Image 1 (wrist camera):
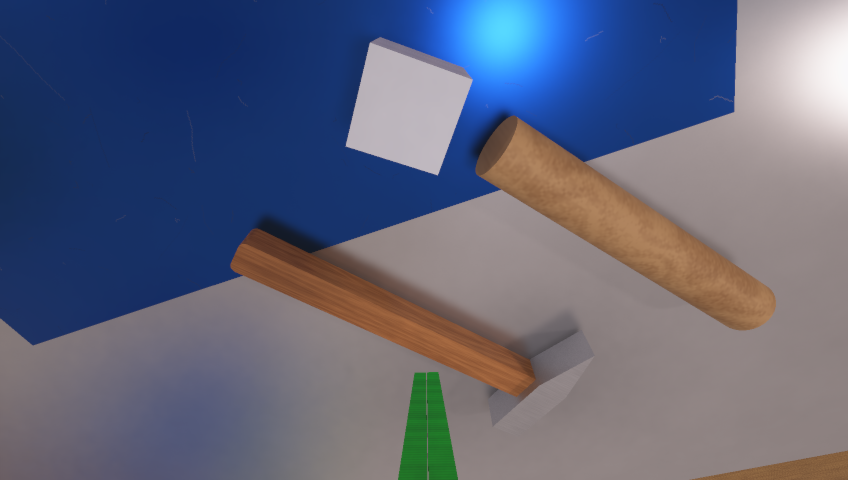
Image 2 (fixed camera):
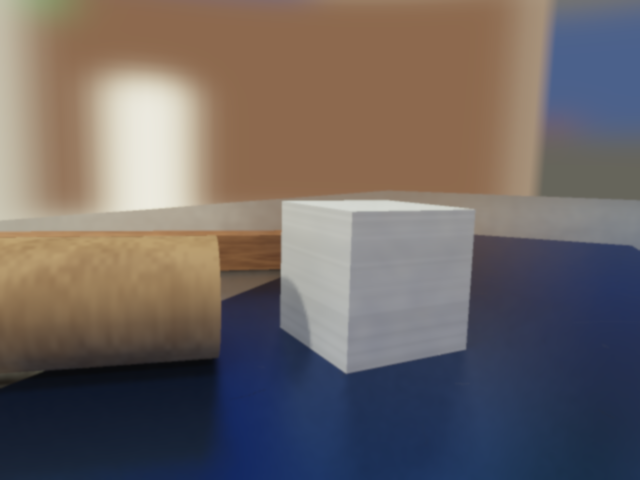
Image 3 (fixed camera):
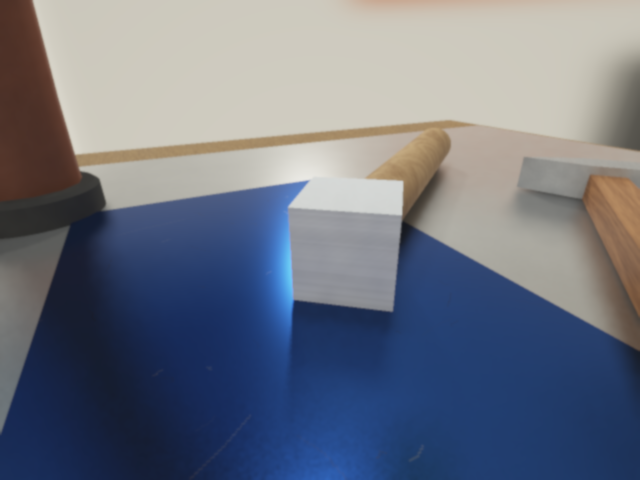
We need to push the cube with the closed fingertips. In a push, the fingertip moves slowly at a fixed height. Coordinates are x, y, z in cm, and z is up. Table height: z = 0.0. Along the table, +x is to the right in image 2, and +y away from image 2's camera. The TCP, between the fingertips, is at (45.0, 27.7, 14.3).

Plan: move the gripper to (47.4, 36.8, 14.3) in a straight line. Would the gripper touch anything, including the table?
No
